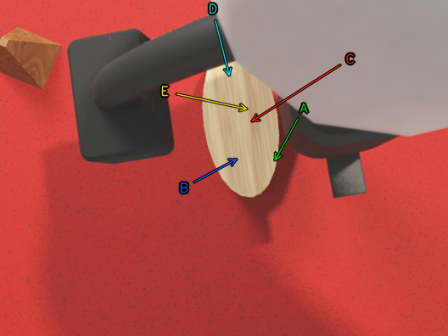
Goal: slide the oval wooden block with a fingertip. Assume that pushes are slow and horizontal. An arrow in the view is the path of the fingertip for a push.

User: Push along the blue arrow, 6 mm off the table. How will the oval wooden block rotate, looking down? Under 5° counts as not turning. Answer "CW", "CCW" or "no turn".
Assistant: CCW
